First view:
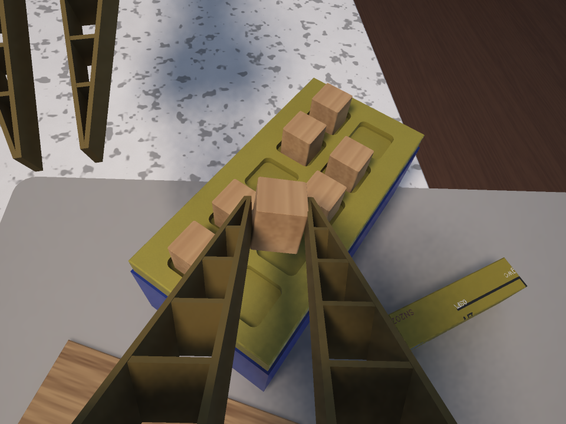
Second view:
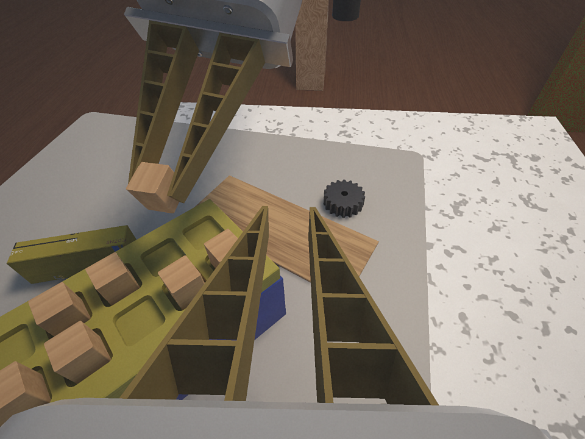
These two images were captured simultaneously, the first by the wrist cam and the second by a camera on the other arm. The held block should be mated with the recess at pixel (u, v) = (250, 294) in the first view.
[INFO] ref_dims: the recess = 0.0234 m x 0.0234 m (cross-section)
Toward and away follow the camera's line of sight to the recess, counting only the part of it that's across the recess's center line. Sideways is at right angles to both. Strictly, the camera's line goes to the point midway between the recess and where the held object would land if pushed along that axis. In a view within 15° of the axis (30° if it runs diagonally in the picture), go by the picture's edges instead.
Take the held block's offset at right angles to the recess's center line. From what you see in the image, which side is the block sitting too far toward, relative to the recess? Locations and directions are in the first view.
The right
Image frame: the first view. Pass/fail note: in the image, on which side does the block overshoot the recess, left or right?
Right
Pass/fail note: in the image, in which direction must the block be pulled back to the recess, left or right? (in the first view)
Left
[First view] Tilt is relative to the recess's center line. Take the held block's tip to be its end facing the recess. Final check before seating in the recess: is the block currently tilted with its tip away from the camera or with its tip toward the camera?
It is tilted with its tip 14° toward the camera.
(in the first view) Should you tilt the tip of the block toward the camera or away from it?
away
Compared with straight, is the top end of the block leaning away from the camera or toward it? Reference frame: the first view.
Away
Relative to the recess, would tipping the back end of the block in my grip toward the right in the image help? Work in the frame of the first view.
No
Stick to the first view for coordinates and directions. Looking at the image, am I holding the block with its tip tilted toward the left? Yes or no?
Yes
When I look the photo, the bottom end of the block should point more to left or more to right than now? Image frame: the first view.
right
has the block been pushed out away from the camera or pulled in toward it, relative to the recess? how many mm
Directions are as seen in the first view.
pushed out away from the camera, 10.6 mm
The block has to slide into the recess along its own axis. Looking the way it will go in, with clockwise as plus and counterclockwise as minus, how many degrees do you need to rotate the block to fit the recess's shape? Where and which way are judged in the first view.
+33°
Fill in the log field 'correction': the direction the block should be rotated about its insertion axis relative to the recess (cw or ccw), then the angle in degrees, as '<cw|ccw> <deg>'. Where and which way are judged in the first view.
cw 33
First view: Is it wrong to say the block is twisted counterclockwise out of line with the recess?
No
